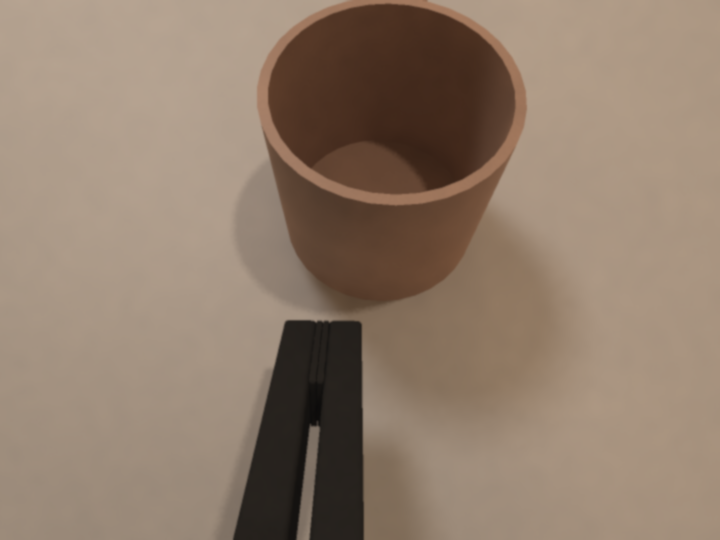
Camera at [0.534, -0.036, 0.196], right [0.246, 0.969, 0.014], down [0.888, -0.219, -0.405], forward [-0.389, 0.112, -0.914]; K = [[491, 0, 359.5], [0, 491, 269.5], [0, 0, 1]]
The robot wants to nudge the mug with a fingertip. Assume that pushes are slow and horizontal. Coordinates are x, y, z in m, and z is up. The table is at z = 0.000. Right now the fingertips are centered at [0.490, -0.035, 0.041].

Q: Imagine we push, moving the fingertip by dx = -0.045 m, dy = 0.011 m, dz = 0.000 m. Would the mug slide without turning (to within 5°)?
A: No.
